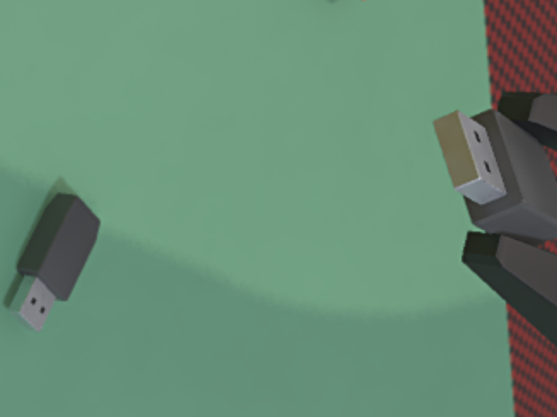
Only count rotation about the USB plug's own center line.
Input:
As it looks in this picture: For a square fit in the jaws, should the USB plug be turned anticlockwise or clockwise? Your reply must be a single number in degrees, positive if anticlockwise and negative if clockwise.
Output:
-31
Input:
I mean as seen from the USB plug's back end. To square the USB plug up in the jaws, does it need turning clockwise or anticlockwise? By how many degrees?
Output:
31° anticlockwise
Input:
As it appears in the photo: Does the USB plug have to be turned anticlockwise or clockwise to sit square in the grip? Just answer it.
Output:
clockwise
